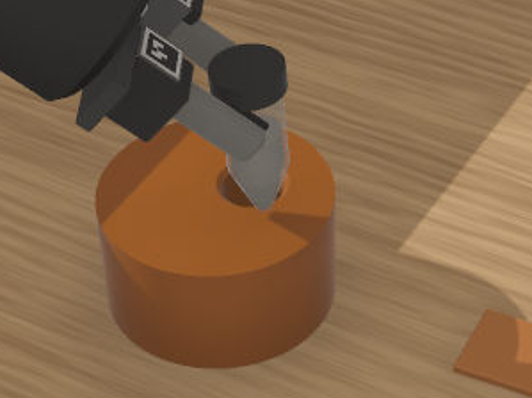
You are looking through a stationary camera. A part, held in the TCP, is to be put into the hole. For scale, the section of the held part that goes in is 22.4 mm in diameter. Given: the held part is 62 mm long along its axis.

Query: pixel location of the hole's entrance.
(252, 182)

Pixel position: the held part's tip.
(264, 206)

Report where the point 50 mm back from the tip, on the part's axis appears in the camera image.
(250, 95)

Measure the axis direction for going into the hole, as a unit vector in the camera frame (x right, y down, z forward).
[0.05, 0.66, 0.75]

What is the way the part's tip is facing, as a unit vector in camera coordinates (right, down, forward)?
[0.12, 0.68, 0.73]

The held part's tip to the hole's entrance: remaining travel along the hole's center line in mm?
3.0 mm

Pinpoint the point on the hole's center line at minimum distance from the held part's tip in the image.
(252, 176)

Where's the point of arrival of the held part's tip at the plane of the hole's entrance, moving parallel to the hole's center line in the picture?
(264, 213)

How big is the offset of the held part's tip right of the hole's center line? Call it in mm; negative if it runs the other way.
3.7

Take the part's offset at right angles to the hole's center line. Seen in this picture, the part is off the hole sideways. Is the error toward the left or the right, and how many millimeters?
Toward the right, 3.7 mm

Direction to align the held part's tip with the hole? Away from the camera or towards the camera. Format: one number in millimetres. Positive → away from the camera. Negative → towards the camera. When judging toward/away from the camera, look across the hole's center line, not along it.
17.3

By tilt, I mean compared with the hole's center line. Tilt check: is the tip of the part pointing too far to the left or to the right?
right

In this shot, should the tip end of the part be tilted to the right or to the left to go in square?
It should be tilted to the left.

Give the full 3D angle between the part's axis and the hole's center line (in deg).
4°
